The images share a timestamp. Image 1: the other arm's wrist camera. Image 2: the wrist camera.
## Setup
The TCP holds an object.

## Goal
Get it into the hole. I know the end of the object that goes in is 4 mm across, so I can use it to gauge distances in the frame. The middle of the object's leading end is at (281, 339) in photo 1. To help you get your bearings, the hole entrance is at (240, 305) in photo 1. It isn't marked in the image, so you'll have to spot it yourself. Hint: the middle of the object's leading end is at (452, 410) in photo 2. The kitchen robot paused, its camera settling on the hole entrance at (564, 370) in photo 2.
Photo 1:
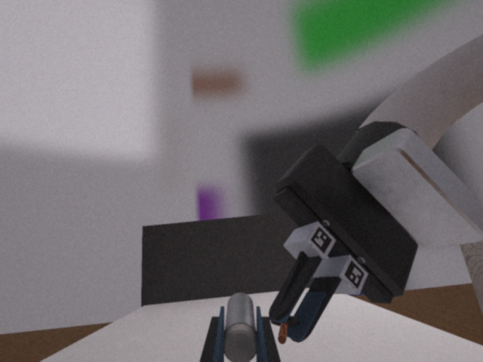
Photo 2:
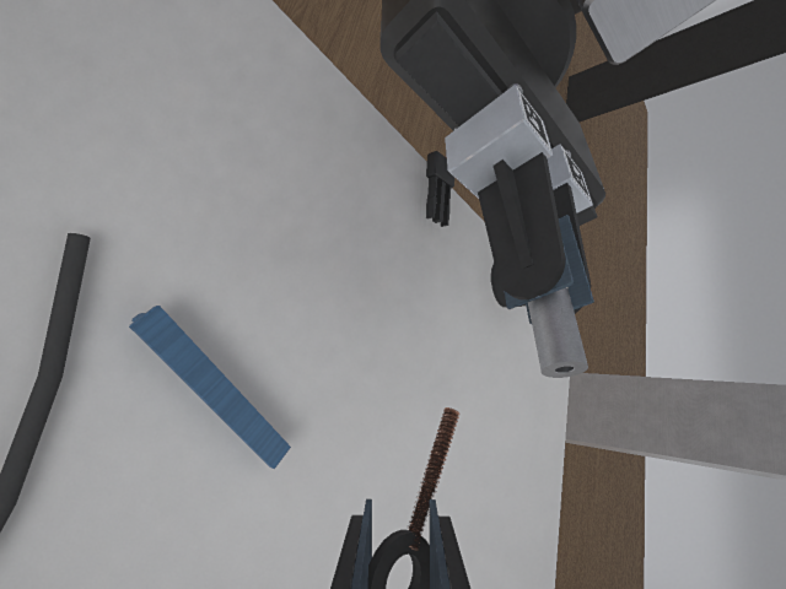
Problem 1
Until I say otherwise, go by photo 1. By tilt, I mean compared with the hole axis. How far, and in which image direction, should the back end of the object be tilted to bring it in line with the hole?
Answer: 9° to the left
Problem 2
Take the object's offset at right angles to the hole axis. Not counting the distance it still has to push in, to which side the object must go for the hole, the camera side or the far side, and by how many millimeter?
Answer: To the camera side, 23.0 mm.
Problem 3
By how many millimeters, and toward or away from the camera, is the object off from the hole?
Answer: 23.0 mm away from the camera.
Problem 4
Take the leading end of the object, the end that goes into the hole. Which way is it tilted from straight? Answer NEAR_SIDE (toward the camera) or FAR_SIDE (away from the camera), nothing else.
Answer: NEAR_SIDE
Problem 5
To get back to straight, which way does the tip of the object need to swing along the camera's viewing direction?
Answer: Away from the camera
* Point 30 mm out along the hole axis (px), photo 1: (240, 276)
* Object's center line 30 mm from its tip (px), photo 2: (408, 552)
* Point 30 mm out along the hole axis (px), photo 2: (595, 509)
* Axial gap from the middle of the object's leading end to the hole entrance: 9.9 mm
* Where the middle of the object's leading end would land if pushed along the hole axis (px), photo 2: (449, 370)
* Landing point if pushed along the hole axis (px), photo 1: (285, 355)
